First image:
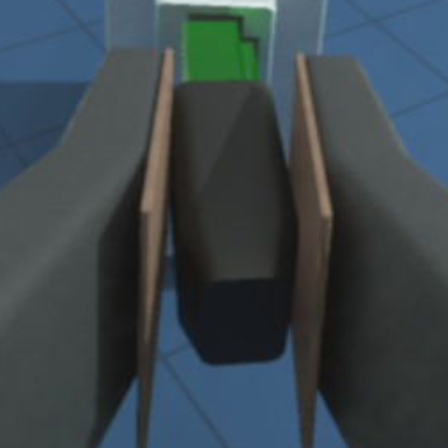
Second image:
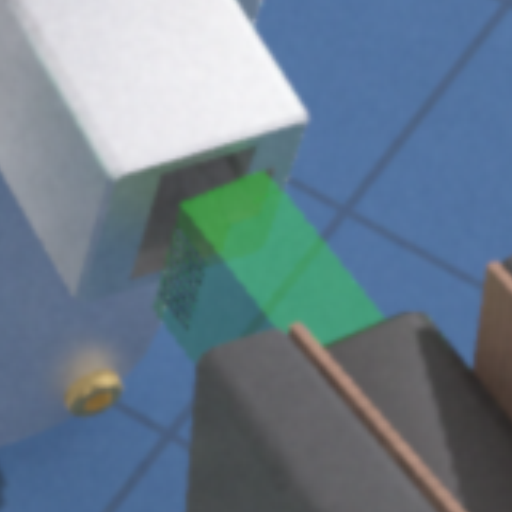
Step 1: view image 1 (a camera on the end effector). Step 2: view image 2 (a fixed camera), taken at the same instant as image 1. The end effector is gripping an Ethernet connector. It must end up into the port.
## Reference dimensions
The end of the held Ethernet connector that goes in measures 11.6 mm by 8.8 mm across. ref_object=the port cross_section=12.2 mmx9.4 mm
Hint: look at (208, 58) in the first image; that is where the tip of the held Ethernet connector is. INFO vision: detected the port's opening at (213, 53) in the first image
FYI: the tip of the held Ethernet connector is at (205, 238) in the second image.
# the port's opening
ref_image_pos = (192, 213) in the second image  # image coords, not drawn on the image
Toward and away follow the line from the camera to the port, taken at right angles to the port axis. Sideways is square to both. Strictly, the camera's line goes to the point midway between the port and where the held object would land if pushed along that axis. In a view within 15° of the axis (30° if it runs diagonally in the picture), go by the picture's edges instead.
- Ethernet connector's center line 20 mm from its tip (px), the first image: (222, 162)
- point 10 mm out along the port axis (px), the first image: (211, 101)
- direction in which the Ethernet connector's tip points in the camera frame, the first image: [-0.14, -0.55, 0.82]
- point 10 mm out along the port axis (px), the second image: (259, 325)
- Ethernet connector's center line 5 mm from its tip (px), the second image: (246, 290)
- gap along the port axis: 2.9 mm
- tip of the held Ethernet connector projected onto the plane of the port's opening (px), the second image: (186, 206)
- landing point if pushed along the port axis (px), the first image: (208, 45)

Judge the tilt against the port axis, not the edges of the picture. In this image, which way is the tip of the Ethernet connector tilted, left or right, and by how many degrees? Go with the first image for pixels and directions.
Left, 6.0 degrees

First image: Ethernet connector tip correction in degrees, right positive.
6.0

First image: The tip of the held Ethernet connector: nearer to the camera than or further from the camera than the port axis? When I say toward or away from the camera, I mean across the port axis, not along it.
nearer

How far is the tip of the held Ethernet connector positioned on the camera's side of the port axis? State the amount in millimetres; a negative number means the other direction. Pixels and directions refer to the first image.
1.2
